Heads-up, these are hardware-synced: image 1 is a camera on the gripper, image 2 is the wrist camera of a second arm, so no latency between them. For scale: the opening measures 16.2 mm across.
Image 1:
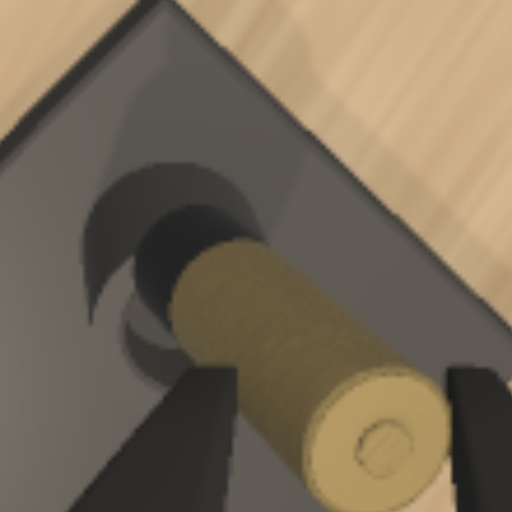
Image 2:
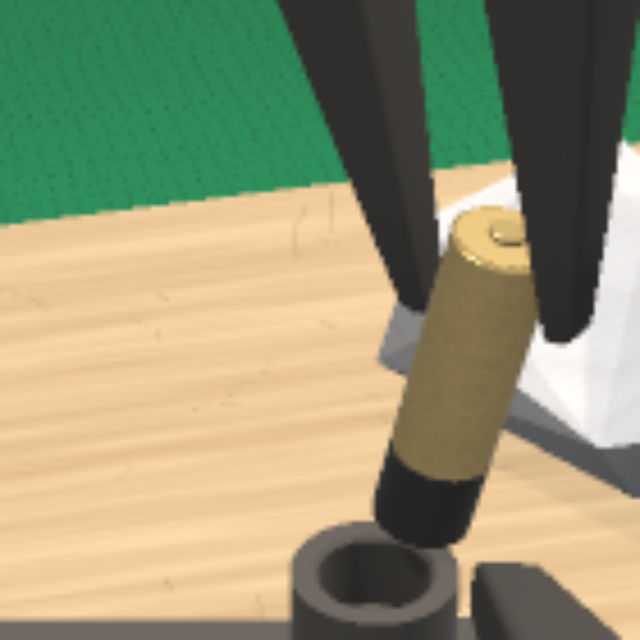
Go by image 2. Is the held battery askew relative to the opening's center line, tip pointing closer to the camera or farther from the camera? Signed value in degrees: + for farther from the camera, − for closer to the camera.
7
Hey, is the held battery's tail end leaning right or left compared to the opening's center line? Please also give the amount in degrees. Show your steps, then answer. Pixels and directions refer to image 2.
Tip at (420, 515)
50 mm back along its center line: (506, 237)
If it were straight, that would be at (431, 206)
The difference has a component of 74.9 px right
At about 7.9 px/mm, that's 74.9 / 7.9 = 9.5 mm
Its tail end leans asin(9.5 / 50) = 11° that way, so its tip points left
Final answer: Right, 11°
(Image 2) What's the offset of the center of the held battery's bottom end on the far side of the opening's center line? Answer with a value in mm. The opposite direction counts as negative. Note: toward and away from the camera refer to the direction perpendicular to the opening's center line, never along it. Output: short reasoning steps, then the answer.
Image 2: tip at (420, 515), opening at (374, 570)
Image 1: tip at (193, 264), opening at (194, 331)
Let g be the gap along the axis, d the offset away from image 2's camera, and s the offset to the right in image 2
s ≈ 6.2 mm
In image 2 it looks 8.1 mm out along the axis: 0.79 g + 0.62 d - 0.01 s = 8.1
In image 1 it looks -7.3 mm out along the axis: 0.42 g - 0.81 d - 0.42 s = -7.3
Solving: g = 4.1 mm, d = 7.9 mm
Final answer: 7.9
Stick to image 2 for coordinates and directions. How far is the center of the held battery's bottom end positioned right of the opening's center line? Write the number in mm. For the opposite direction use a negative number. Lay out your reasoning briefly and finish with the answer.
Tip at (420, 515), opening at (374, 570)
Gap along the axis ≈ 4.2 mm
Pushed straight in, it lands at (419, 538)
Its miss has a component of 43.8 px right
Scale that way ≈ 7.06 px/mm
Offset = 43.8 / 7.06 = 6.2 mm
Final answer: 6.2
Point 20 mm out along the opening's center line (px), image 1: (214, 406)
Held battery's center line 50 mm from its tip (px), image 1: (380, 445)
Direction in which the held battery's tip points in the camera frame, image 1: [-0.39, -0.32, 0.86]
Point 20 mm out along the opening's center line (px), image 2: (377, 455)
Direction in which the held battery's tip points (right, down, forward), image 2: [-0.10, 0.73, 0.67]
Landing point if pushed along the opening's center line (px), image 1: (189, 251)
